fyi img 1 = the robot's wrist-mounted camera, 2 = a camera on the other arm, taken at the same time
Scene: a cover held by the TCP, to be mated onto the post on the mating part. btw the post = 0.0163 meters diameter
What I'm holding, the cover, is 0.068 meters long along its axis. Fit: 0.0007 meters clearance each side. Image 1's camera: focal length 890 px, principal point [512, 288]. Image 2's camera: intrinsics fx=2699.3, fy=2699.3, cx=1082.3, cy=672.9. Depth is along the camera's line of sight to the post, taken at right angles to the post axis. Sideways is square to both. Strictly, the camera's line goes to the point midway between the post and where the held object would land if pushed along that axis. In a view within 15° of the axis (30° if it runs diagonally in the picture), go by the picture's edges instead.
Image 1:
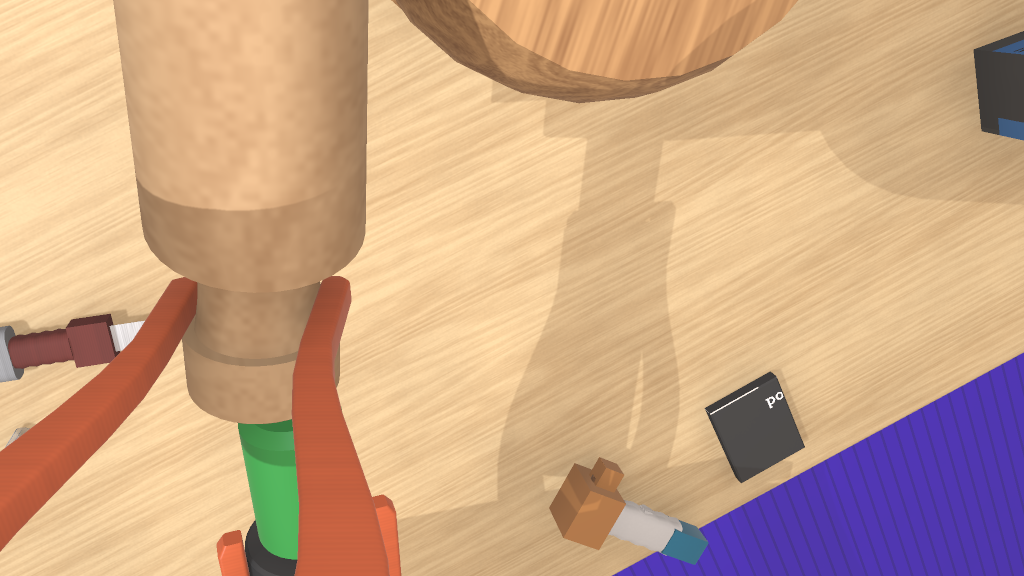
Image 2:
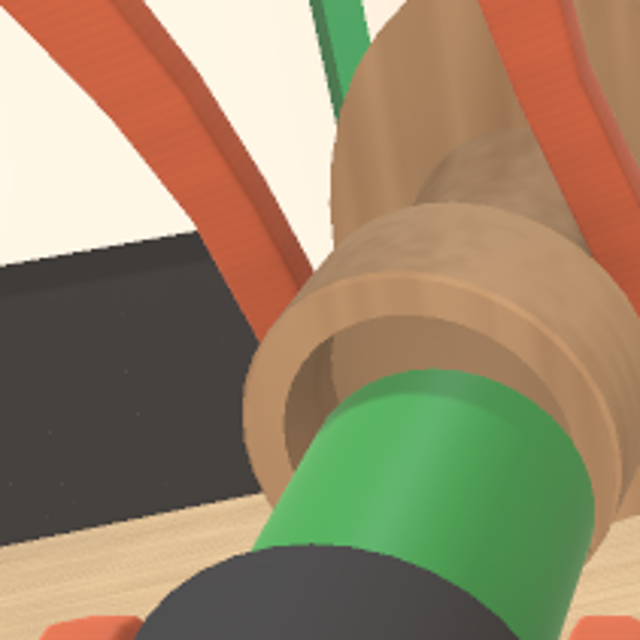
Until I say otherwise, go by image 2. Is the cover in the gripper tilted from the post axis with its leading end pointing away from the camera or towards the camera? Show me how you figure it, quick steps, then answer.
Leading end at [430, 450]
50 mm back along its center line: [621, 140]
If it were straight, that would be at [568, 161]
The difference has a component of 43.4 px towards the camera
At about 12.43 px/mm, that's 43.4 / 12.43 = 3.5 mm
Its back end leans asin(3.5 / 50) = 4° that way, so its leading end points away from the camera
Answer: Away

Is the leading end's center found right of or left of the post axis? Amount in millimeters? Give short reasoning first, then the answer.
Leading end at [430, 450], post at [457, 485]
Gap along the axis ≈ 5.9 mm
Pushed straight on, it lands at [409, 495]
Its miss has a component of 40.1 px left
Scale that way ≈ 17.97 px/mm
Offset = 40.1 / 17.97 = 2.2 mm
Answer: Left, 2.2 mm

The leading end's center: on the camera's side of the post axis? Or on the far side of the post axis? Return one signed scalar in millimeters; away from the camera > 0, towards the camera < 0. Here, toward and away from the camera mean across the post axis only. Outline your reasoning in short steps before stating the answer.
Image 2: leading end at [430, 450], post at [457, 485]
Image 1: leading end at [265, 378], post at [289, 407]
Let g be the gap along the axis, d the offset away from image 2's camera, and s the offset to the right in image 2
s ≈ -2.2 mm
In image 2 it looks 1.2 mm out along the axis: 0.49 g - 0.87 d - 0.01 s = 1.2
In image 1 it looks 5.0 mm out along the axis: 0.81 g + 0.51 d + 0.31 s = 5.0
Solving: g = 5.8 mm, d = 1.9 mm
Answer: 1.9

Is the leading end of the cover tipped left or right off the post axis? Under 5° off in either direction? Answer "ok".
ok
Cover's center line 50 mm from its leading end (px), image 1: [247, 60]
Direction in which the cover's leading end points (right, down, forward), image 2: [-0.08, 0.53, -0.84]
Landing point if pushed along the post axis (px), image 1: [270, 408]
